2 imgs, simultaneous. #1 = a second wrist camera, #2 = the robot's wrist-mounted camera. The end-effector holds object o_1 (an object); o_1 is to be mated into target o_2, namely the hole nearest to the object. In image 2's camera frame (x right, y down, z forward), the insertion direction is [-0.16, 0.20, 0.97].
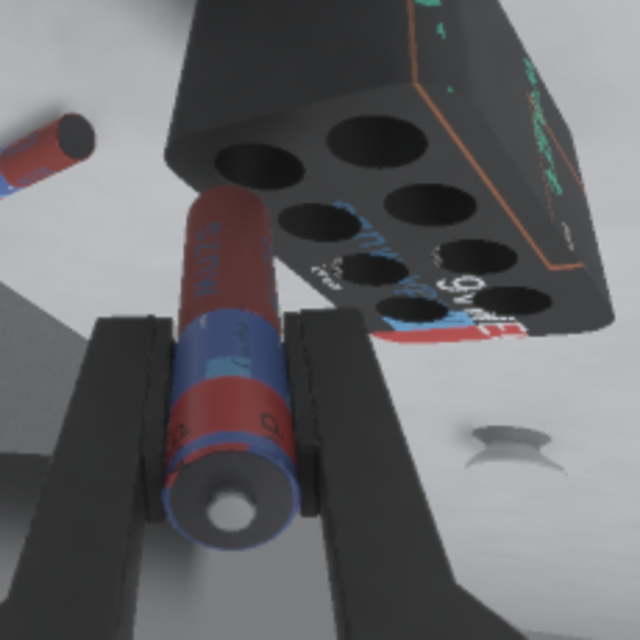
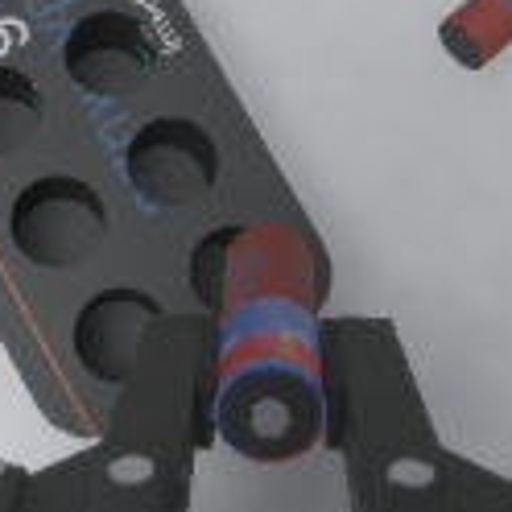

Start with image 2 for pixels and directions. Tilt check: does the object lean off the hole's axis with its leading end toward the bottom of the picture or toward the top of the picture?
Up
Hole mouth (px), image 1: [259, 167]
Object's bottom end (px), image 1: [227, 221]
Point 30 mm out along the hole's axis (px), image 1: [240, 345]
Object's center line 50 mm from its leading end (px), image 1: [231, 501]
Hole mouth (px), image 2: [235, 271]
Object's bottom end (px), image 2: [269, 262]
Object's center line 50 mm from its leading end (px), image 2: [270, 415]
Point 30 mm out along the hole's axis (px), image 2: [262, 242]
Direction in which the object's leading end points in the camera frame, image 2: [0.00, -0.33, 0.94]
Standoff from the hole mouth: 10.7 mm
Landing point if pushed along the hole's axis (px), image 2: [259, 271]
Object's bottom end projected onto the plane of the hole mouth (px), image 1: [235, 165]
